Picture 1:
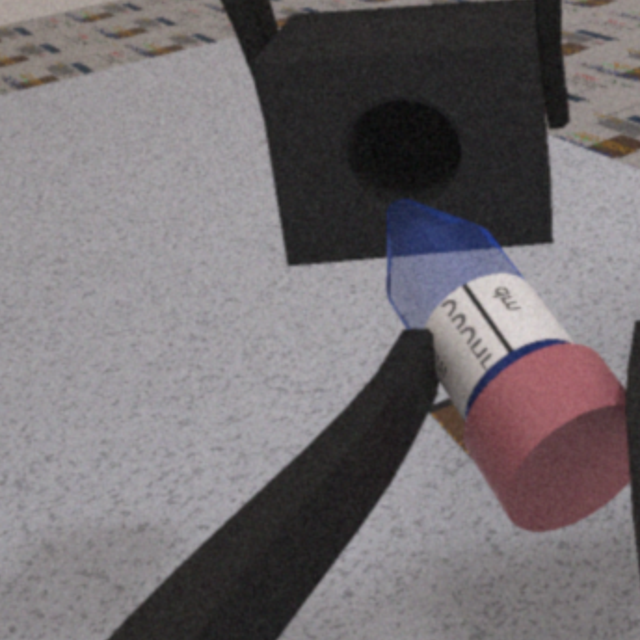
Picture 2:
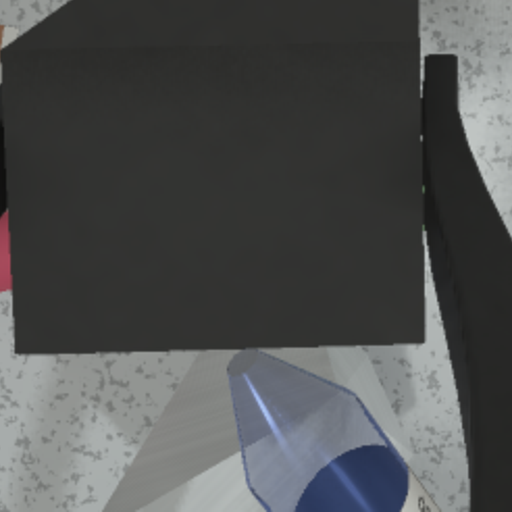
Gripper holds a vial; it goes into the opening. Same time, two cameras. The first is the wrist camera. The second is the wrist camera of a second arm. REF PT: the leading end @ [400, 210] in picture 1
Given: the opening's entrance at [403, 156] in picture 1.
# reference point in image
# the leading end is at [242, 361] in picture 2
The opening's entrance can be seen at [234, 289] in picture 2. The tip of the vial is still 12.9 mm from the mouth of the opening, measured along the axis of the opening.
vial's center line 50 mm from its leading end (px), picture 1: [530, 397]
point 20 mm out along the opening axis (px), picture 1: [392, 195]
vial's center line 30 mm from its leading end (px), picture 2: [343, 493]
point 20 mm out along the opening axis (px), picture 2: [239, 429]
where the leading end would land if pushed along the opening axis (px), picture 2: [239, 273]
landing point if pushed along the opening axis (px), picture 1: [407, 184]
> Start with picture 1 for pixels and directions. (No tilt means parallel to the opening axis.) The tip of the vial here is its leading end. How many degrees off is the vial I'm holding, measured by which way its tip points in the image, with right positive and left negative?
-31.6°
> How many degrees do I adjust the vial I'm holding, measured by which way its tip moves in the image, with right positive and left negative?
31.6°
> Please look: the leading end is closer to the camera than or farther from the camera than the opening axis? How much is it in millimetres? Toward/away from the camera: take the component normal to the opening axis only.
farther, 5 mm
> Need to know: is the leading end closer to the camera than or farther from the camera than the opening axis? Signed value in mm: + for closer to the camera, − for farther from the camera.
-5
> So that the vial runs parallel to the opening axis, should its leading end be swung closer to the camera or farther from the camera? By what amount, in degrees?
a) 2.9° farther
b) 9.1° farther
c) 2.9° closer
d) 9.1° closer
b
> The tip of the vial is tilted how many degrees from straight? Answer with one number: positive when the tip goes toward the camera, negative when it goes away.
+9.1°
